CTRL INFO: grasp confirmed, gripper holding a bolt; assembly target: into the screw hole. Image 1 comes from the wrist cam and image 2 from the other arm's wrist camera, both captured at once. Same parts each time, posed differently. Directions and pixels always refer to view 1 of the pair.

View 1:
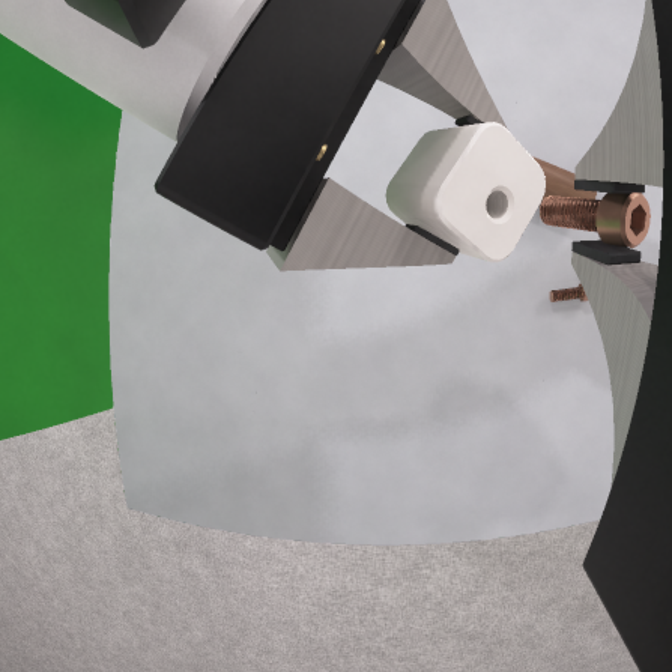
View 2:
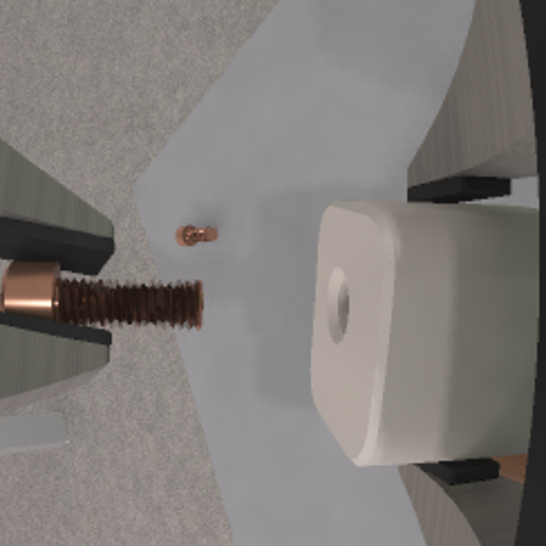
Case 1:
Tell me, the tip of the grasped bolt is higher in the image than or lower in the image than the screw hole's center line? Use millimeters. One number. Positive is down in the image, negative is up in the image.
0.0
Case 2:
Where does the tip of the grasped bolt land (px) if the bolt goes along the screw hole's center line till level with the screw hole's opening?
(500, 204)
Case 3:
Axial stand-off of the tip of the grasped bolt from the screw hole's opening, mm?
21.2 mm

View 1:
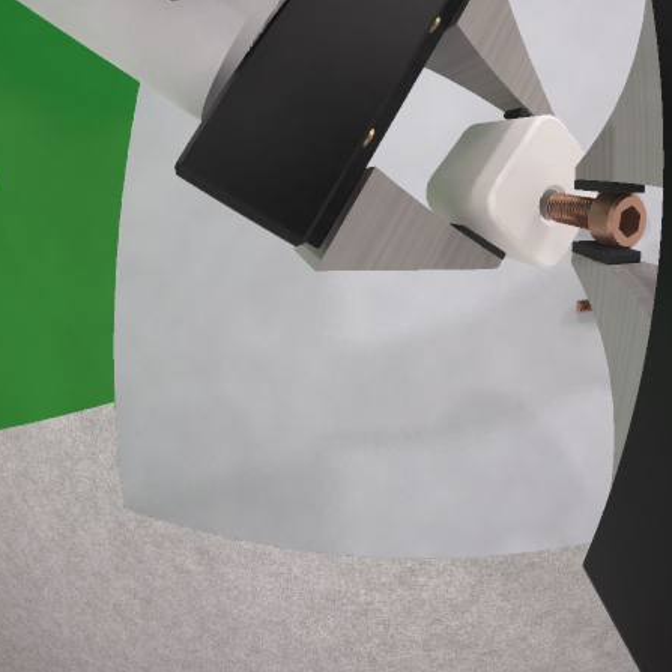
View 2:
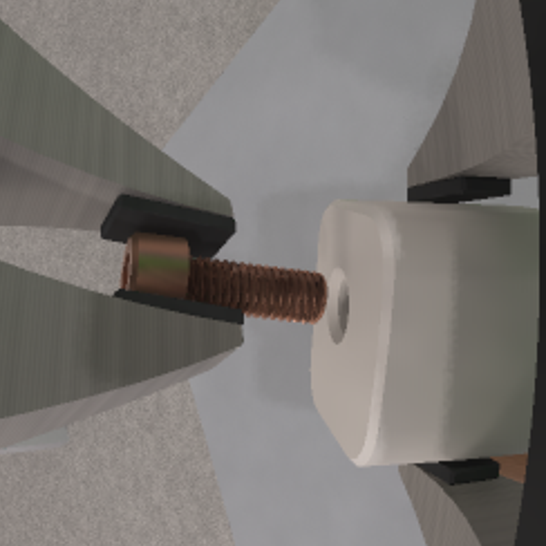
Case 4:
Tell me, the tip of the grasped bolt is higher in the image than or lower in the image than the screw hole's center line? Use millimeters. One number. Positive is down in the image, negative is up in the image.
0.3
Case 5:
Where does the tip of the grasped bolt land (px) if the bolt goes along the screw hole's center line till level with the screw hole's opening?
(548, 206)
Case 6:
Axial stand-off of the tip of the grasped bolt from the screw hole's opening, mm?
3.8 mm

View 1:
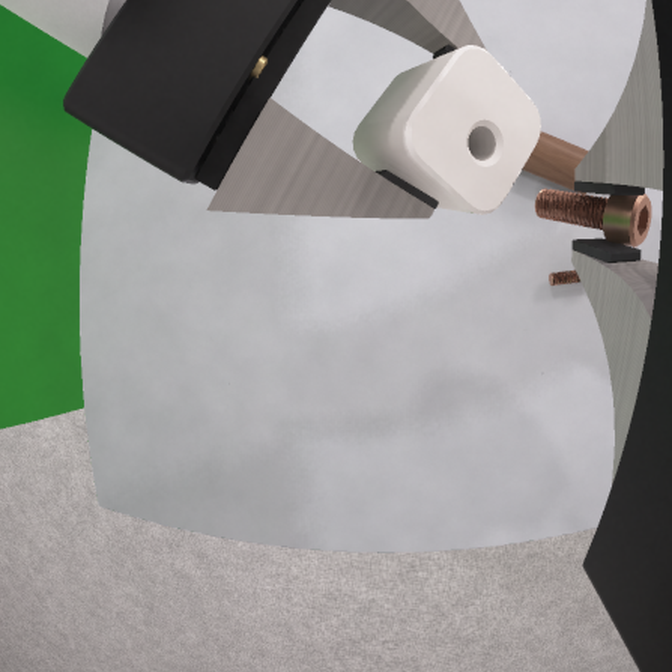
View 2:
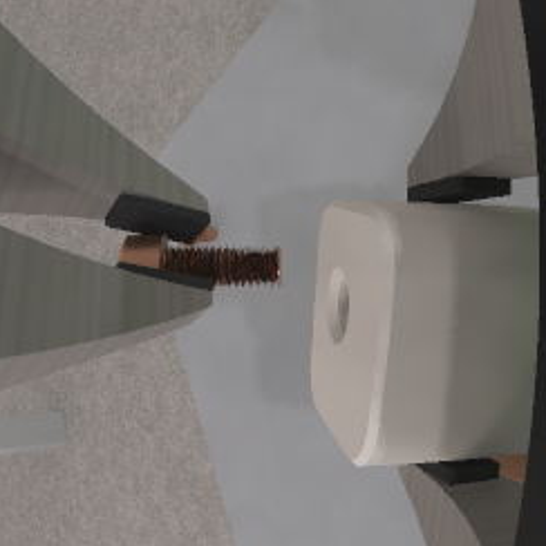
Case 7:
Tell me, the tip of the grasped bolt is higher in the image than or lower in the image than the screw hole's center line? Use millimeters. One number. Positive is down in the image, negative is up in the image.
15.0
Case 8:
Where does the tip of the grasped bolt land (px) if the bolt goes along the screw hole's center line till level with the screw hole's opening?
(530, 202)
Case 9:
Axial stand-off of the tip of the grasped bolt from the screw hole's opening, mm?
4.7 mm

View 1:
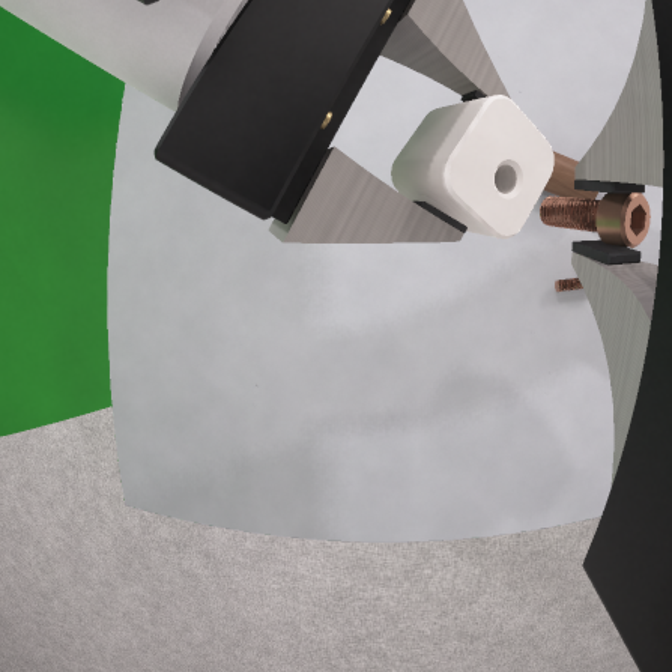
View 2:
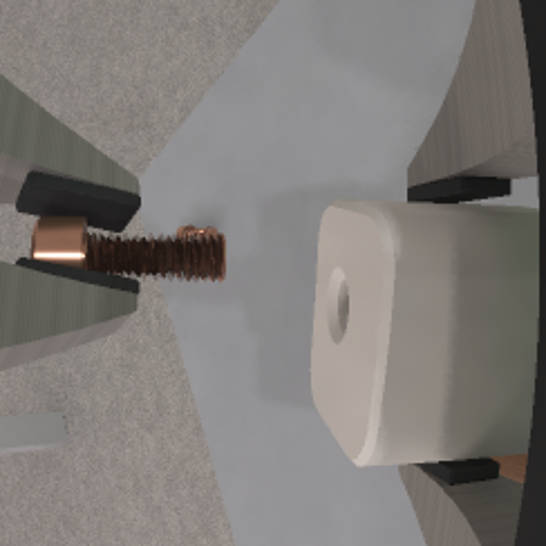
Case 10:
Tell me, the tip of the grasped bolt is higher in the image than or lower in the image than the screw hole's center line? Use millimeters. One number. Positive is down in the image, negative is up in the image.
8.0
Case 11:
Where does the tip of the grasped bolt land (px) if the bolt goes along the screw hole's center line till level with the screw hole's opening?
(508, 206)
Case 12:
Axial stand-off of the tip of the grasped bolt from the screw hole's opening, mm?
17.4 mm

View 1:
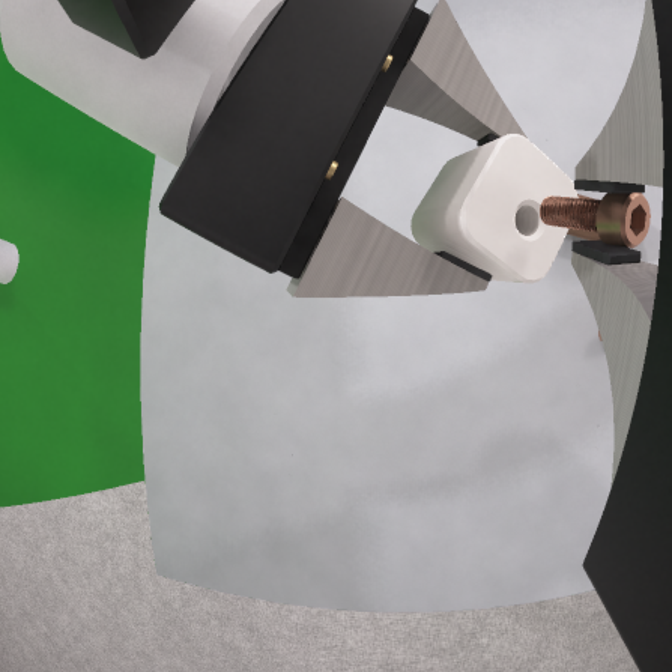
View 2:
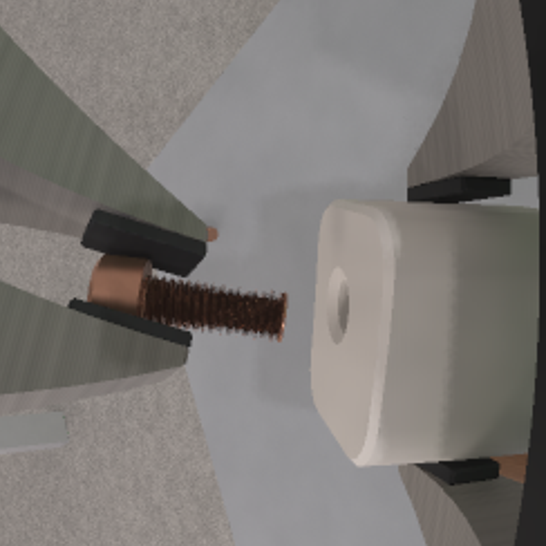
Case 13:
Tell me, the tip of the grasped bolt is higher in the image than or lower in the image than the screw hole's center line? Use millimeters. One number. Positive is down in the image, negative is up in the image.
-1.9
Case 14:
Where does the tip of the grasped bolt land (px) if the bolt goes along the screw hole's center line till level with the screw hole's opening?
(530, 213)
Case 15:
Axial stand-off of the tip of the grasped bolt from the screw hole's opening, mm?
8.5 mm
